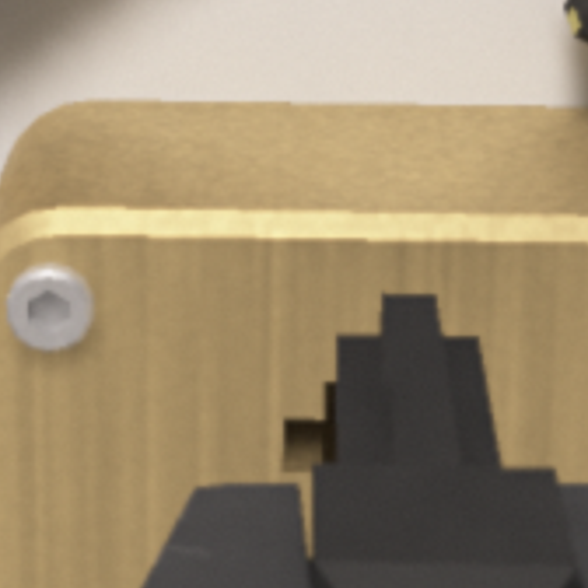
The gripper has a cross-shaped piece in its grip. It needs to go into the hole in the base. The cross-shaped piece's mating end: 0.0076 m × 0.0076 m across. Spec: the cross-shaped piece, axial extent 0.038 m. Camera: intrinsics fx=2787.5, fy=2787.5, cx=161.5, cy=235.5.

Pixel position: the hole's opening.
[351, 446]

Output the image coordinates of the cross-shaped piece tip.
[406, 360]

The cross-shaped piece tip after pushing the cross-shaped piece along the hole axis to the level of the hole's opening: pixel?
[400, 290]

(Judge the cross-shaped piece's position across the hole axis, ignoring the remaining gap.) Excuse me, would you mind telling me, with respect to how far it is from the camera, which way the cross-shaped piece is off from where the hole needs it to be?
Too near the camera

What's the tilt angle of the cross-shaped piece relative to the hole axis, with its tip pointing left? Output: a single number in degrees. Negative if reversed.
0

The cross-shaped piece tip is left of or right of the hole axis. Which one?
Right

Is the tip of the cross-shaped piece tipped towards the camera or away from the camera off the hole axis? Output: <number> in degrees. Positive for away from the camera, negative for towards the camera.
0
